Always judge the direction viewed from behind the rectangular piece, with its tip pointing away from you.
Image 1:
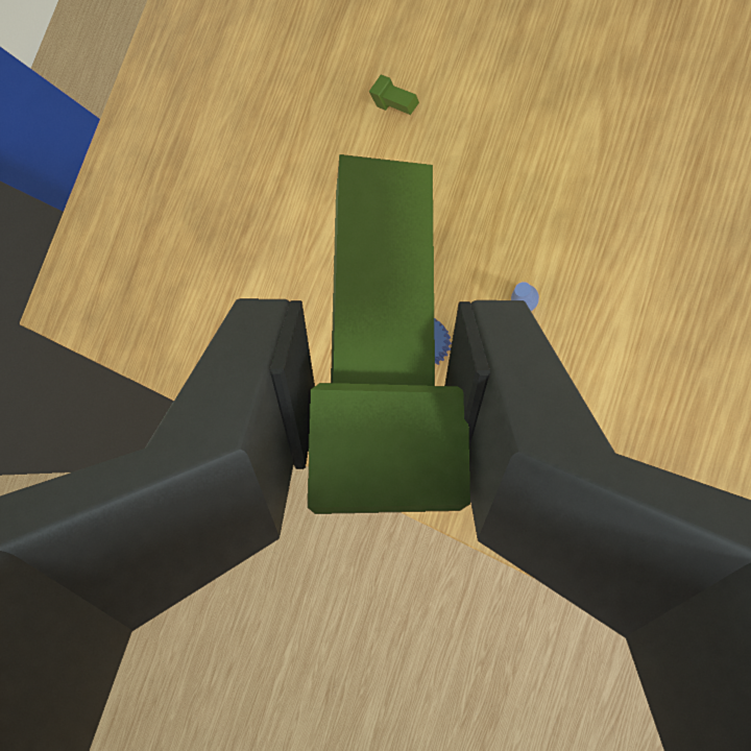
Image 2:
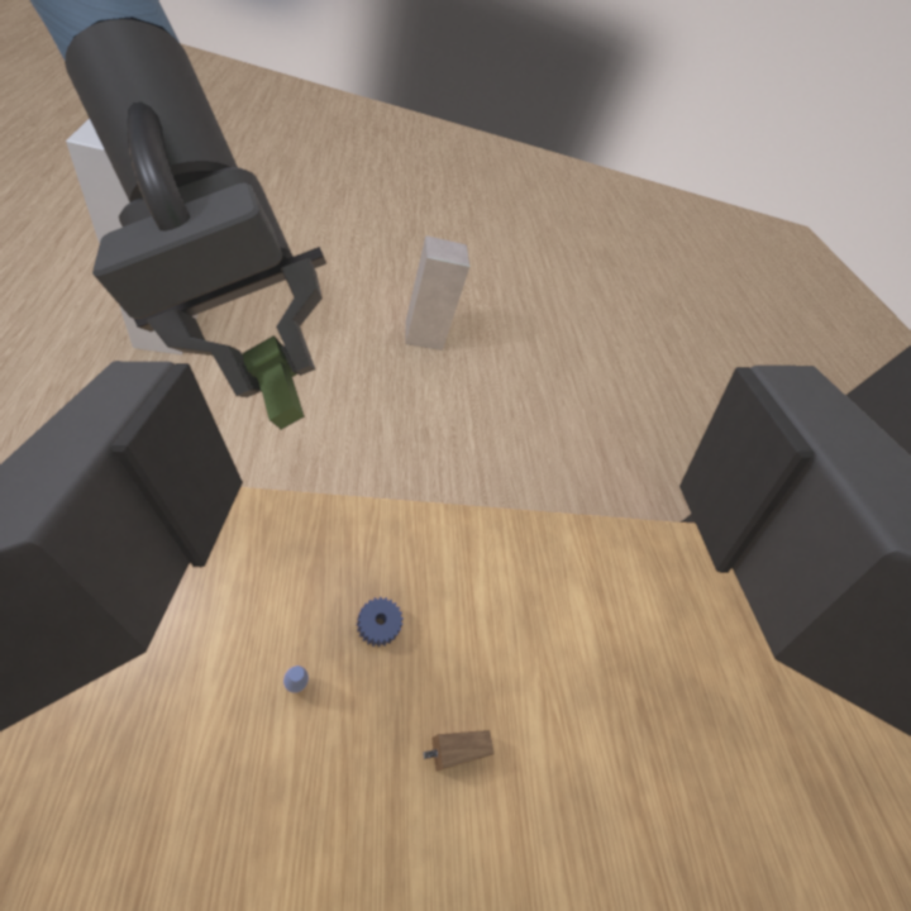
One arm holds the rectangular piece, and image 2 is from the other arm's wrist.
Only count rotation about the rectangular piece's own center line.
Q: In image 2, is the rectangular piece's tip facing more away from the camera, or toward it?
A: Toward
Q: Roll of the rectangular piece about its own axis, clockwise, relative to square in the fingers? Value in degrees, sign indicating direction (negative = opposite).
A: 9
